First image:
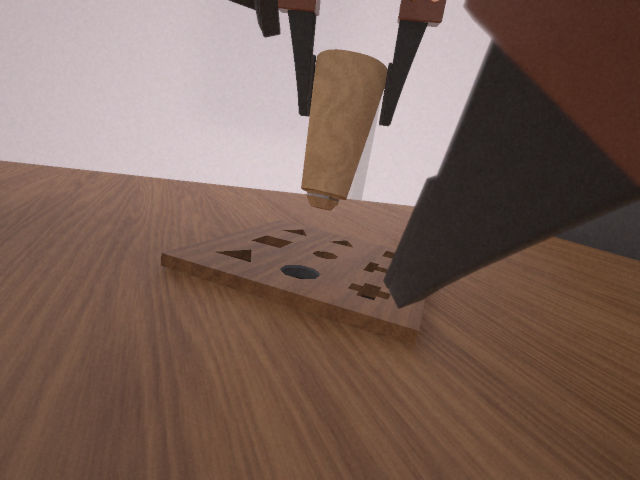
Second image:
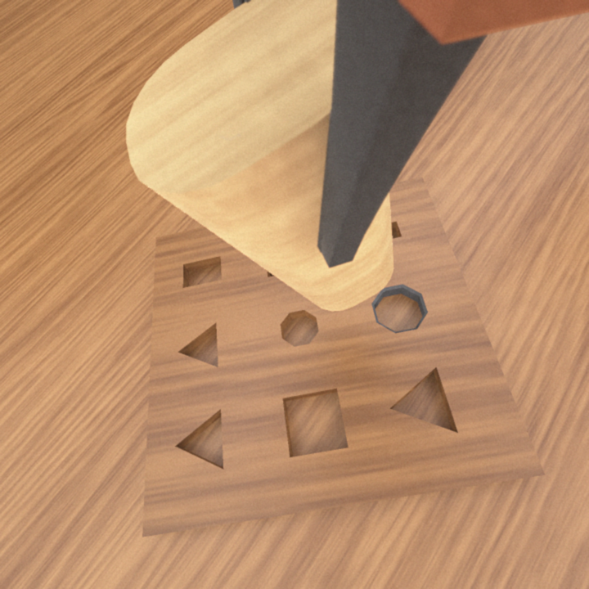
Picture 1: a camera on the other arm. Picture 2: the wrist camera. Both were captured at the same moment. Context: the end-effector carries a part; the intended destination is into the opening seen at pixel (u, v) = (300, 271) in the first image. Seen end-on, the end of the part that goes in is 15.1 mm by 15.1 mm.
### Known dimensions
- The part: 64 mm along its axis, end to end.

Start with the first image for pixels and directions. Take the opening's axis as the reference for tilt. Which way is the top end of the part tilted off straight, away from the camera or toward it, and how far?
Away from the camera, 11 degrees

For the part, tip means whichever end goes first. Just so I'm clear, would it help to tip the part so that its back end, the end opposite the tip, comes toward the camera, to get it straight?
Yes

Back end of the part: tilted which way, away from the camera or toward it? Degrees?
Away from the camera, 11°

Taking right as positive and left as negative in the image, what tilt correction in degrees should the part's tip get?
4°

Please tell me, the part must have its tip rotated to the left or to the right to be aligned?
To the right.

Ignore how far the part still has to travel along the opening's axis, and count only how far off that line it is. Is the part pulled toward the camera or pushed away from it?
pushed

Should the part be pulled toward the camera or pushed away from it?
pulled

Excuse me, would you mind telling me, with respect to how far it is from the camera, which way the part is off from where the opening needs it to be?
Too far from the camera

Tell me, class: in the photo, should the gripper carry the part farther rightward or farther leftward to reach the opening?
It should carry it farther leftward.
